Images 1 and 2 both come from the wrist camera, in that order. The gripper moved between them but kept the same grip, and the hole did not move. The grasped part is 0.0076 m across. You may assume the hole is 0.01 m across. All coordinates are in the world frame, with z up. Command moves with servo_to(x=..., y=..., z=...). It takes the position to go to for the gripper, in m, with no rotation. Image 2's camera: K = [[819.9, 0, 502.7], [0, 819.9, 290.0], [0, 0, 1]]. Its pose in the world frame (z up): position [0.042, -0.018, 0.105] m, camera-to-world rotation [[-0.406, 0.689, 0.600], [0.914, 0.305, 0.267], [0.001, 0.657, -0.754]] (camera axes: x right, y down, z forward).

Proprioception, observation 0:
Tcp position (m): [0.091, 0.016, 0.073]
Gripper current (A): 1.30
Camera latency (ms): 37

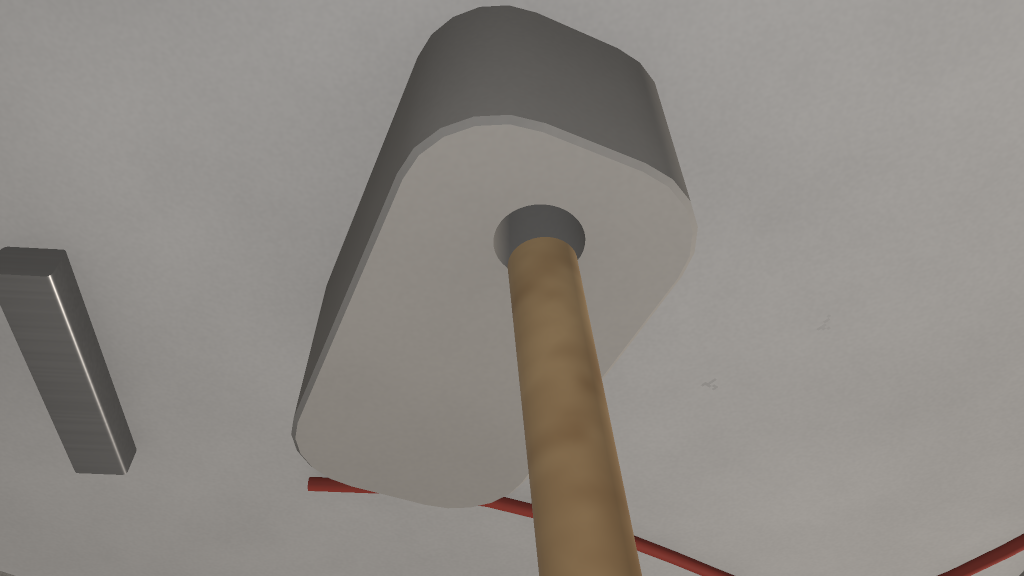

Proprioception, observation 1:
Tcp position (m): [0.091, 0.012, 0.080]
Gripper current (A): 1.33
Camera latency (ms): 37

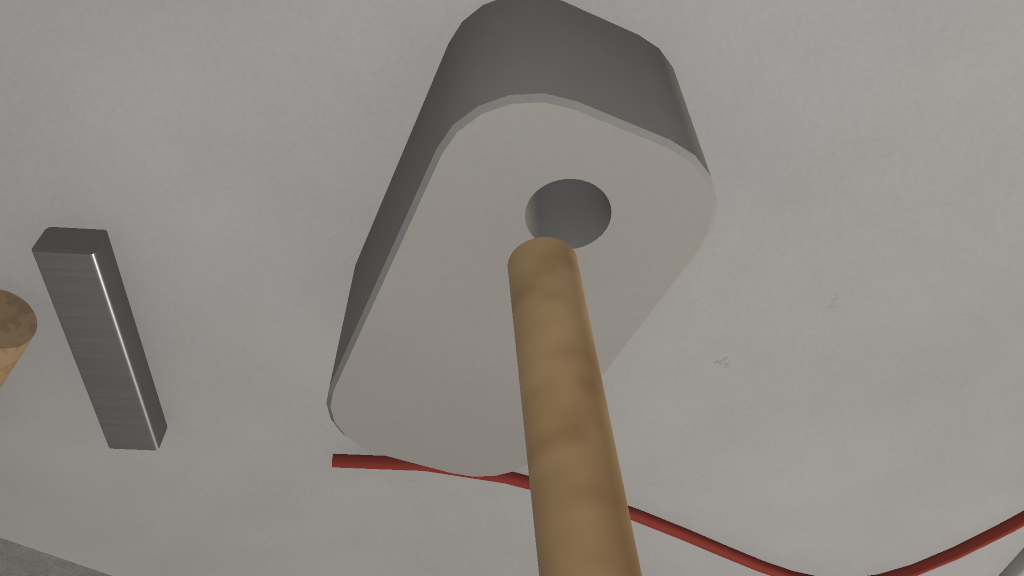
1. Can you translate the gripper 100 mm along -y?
servo_to(x=0.091, y=-0.088, z=0.080)
